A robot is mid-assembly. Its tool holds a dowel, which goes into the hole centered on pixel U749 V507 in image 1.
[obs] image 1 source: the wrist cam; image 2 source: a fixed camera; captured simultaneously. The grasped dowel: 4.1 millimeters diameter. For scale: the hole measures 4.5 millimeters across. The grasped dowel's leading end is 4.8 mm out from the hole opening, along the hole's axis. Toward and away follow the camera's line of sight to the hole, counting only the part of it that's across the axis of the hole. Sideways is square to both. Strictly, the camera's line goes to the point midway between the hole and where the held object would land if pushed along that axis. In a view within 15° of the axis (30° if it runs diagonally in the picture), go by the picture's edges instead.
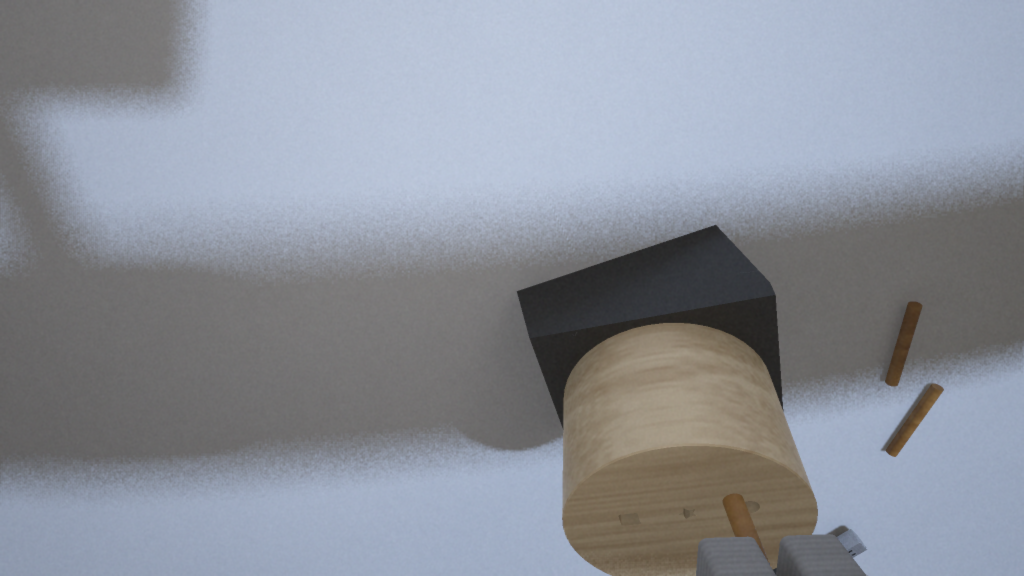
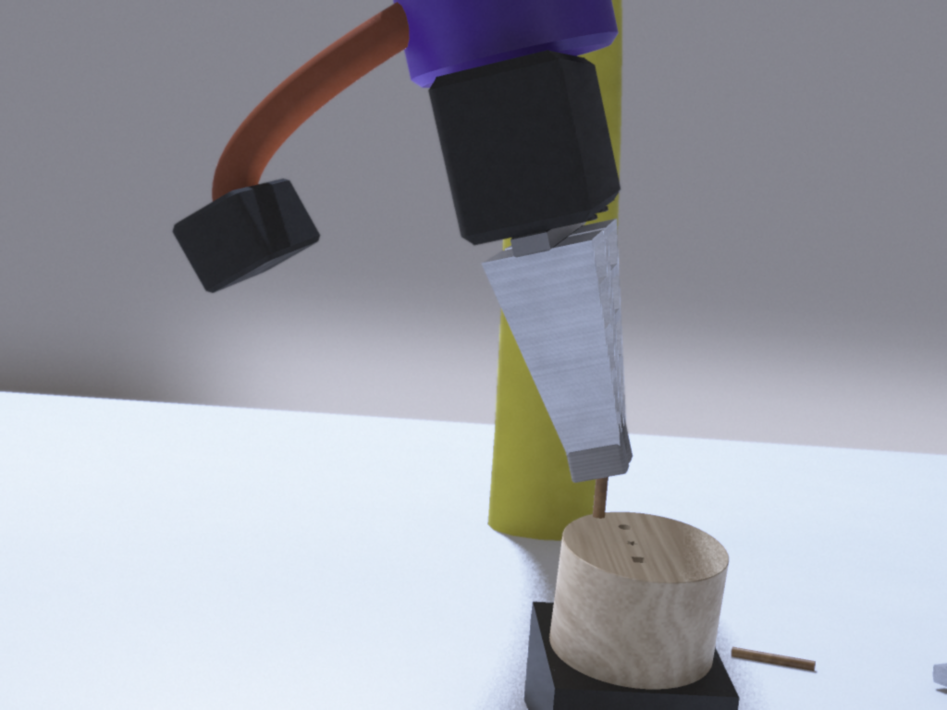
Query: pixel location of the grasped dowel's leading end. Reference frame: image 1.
(732, 500)
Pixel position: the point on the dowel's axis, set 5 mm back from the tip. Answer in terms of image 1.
(741, 521)
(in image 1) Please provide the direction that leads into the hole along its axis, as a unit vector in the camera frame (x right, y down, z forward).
[0.08, -0.59, 0.80]
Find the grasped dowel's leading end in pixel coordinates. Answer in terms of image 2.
(598, 516)
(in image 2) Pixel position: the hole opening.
(624, 527)
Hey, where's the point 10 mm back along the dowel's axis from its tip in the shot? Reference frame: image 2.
(601, 487)
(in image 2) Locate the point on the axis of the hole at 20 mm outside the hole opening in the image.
(632, 472)
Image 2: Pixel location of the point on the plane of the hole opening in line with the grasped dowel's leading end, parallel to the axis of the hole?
(596, 529)
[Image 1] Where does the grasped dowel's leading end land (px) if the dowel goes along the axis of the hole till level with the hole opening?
(727, 480)
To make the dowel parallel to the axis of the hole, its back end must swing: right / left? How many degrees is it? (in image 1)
Left, 6°
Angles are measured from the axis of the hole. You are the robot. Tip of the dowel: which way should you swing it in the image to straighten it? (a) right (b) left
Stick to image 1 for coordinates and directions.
a
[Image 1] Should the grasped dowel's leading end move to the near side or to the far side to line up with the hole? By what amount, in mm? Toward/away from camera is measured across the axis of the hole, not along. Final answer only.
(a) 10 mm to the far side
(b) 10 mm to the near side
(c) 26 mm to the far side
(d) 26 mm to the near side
a
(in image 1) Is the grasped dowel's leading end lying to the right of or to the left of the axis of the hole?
Left
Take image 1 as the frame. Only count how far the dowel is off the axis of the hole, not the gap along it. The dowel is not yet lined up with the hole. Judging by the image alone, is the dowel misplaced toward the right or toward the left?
Toward the left
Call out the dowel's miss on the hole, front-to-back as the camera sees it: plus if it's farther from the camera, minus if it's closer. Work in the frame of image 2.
-6 mm
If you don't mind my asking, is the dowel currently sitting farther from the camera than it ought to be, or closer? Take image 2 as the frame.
closer
